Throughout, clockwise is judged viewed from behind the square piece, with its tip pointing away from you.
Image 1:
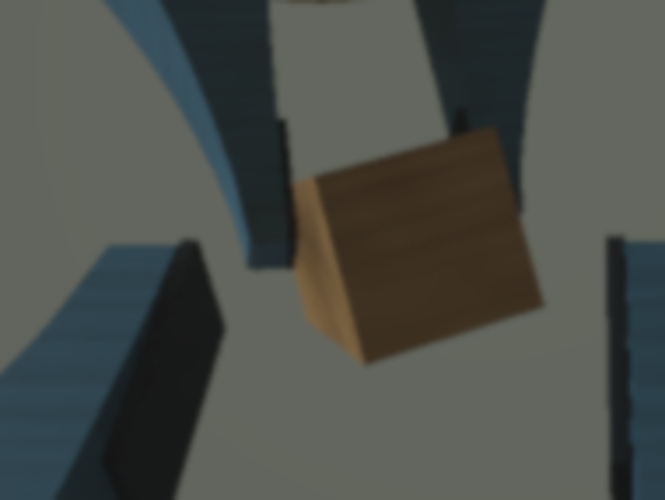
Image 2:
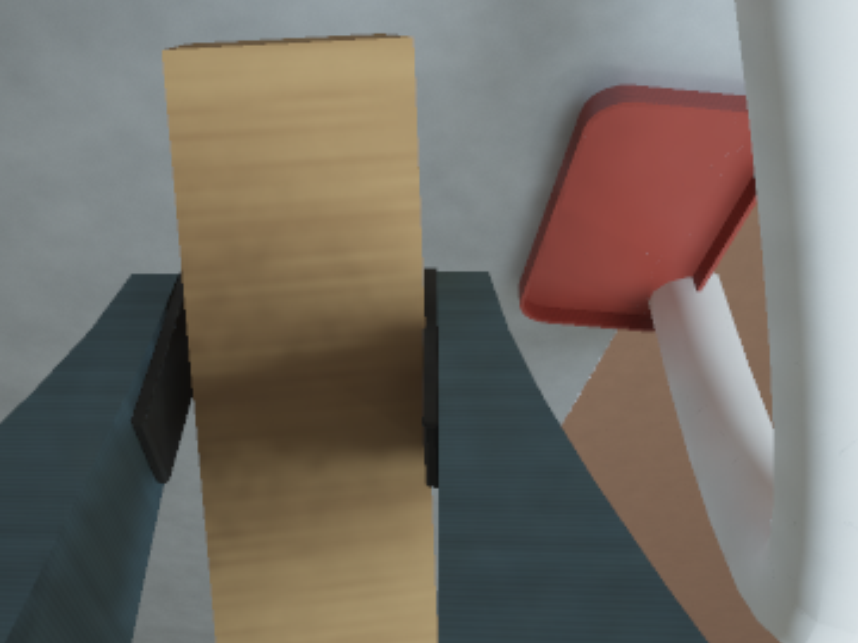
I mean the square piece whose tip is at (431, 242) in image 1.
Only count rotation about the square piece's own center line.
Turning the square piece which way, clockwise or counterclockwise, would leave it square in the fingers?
counterclockwise

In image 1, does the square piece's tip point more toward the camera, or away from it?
toward

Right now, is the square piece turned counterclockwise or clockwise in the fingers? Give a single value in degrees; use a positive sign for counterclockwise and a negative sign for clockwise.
-12
